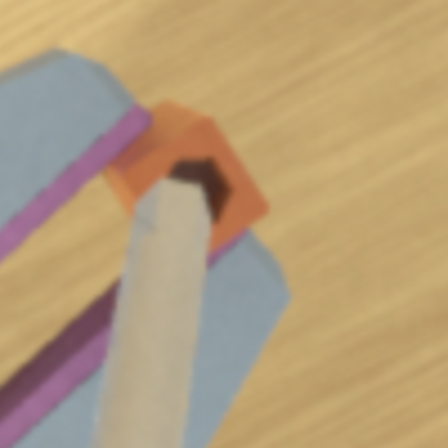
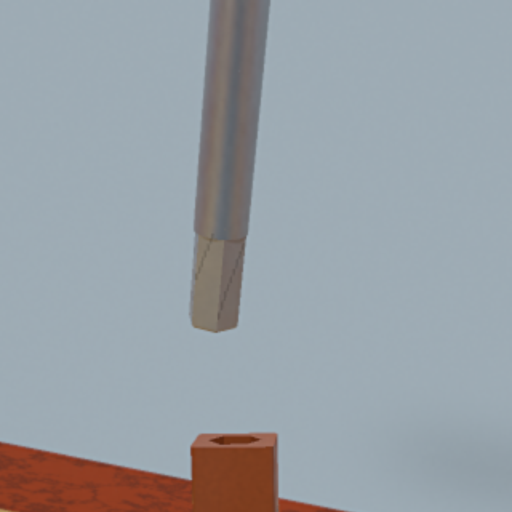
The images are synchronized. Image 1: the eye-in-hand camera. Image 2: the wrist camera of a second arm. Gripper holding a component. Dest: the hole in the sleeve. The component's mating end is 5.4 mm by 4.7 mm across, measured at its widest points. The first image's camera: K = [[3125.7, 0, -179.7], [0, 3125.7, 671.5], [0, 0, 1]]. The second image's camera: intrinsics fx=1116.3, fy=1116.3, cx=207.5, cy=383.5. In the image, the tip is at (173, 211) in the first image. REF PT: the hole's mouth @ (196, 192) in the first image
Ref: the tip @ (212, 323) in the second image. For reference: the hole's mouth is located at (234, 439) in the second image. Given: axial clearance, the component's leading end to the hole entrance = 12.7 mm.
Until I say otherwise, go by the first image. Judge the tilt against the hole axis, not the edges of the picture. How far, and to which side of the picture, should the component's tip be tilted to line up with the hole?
10.0° to the left

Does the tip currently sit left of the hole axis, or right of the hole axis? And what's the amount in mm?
3 mm left

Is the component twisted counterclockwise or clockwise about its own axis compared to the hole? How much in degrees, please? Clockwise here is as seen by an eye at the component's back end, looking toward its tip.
16.3° clockwise

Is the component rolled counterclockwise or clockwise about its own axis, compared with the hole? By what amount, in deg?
16.3° clockwise

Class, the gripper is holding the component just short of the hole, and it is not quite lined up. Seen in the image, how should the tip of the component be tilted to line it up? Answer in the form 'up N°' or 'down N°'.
down 17.0°

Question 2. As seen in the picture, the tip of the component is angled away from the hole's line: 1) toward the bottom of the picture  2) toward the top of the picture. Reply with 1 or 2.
2
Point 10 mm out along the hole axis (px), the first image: (215, 203)
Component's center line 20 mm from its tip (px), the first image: (155, 327)
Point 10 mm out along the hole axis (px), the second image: (232, 346)
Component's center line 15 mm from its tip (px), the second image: (224, 181)
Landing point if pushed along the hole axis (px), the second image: (216, 445)
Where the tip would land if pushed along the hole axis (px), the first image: (151, 196)

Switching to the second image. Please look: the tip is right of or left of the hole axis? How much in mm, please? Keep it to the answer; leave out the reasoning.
2 mm left

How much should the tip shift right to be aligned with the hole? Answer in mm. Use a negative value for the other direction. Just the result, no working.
2
